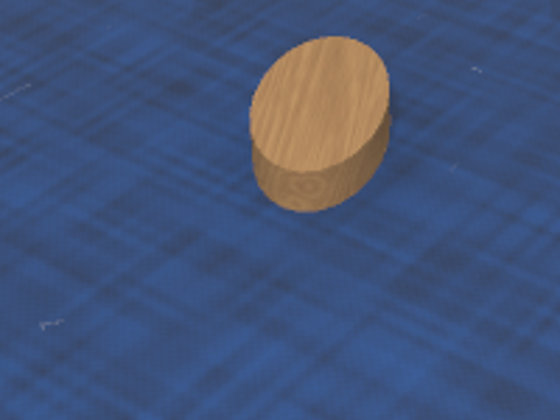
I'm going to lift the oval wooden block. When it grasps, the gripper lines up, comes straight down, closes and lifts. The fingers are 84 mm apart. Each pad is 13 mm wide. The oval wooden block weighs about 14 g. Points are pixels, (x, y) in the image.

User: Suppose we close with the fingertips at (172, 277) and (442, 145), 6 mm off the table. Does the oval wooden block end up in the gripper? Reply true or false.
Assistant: false
